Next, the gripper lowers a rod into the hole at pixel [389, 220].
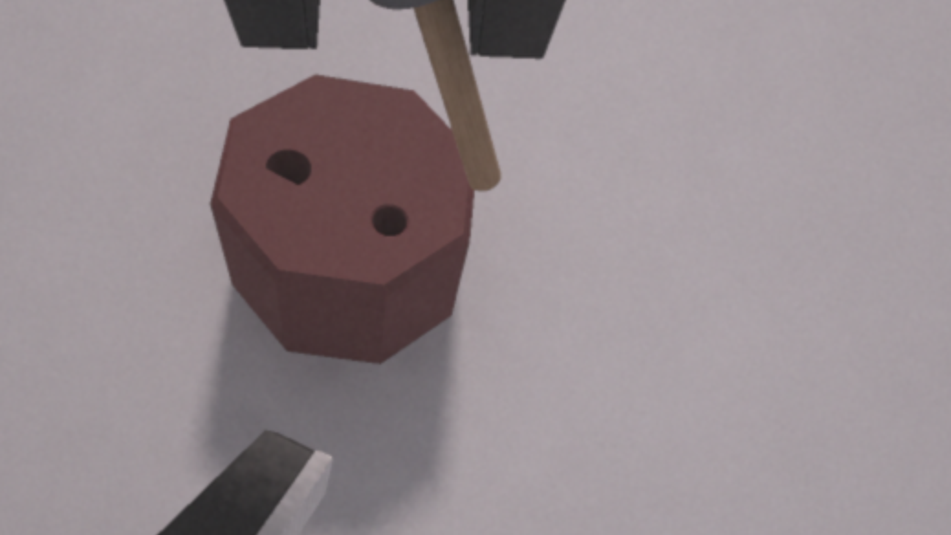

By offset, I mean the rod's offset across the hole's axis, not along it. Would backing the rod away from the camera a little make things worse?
No
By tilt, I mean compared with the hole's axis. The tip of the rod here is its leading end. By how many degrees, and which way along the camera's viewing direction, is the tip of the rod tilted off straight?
9° toward the camera
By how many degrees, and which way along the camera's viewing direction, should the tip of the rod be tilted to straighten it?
9° away from the camera
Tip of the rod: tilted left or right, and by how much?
Right by 24°
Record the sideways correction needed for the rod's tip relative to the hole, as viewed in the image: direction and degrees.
Left, 24°
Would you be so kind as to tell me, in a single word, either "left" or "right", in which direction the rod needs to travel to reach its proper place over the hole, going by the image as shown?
left
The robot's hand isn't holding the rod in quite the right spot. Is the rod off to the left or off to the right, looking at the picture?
It's off to the right.
